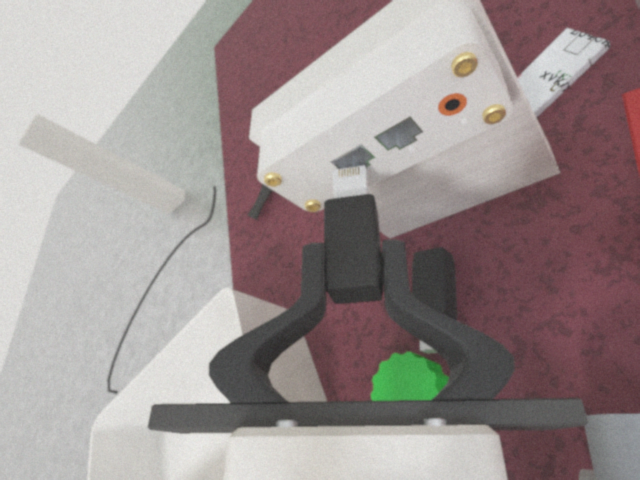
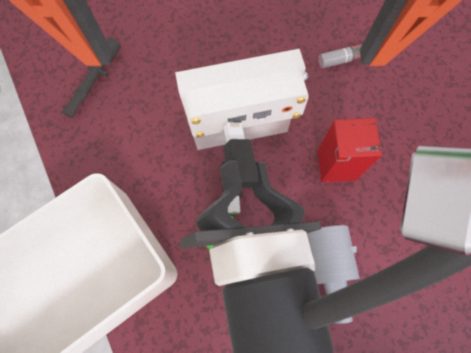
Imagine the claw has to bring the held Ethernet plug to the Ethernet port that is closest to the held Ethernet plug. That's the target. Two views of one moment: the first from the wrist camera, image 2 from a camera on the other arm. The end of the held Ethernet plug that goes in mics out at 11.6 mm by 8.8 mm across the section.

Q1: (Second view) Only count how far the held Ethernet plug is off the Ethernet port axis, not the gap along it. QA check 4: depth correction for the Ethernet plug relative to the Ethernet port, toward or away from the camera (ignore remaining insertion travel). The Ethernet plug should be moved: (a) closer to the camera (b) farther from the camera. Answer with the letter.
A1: a
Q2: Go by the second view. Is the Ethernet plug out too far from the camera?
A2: Yes
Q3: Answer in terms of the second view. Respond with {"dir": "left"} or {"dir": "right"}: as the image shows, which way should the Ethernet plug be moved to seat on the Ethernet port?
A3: {"dir": "right"}
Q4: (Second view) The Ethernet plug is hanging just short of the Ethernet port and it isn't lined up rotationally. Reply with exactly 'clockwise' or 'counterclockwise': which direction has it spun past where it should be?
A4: clockwise
